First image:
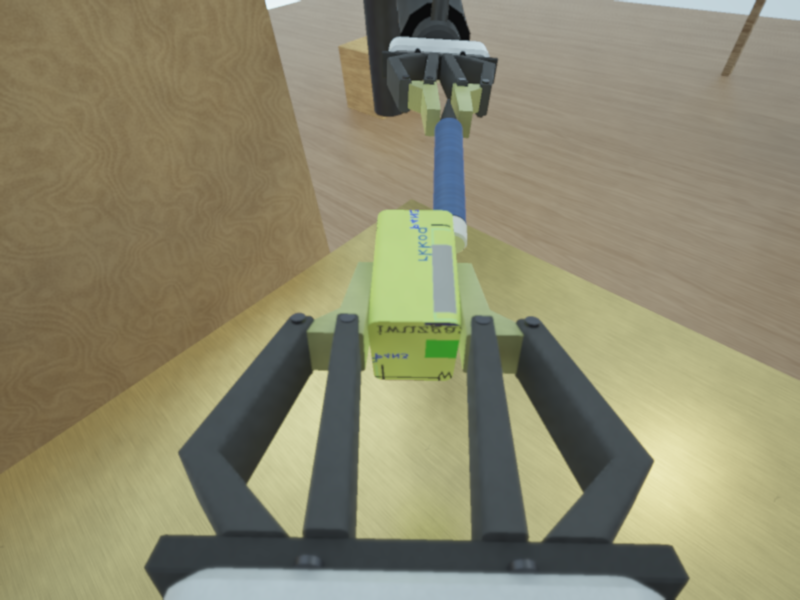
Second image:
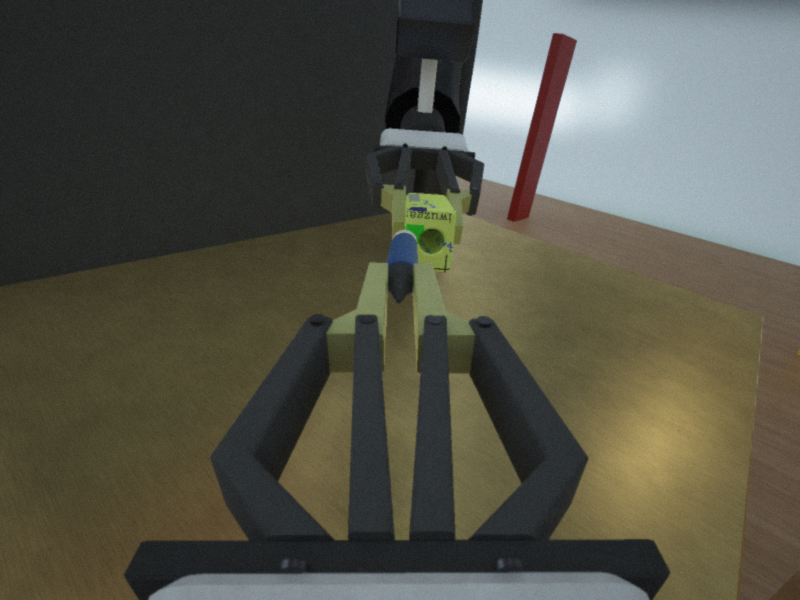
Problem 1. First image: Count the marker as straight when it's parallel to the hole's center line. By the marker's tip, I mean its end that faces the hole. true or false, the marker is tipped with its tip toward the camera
false
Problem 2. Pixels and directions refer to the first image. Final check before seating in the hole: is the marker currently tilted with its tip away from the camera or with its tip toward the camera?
It is tilted with its tip 5° away from the camera.
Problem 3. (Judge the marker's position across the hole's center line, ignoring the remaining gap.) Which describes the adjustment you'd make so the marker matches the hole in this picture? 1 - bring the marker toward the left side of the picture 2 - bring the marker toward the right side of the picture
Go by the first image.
1
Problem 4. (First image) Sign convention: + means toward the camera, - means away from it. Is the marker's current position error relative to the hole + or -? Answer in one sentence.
The error is -.
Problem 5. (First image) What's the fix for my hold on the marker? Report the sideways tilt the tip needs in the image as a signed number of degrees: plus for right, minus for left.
2°
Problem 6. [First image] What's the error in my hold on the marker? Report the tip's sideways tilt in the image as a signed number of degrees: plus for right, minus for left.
-2°
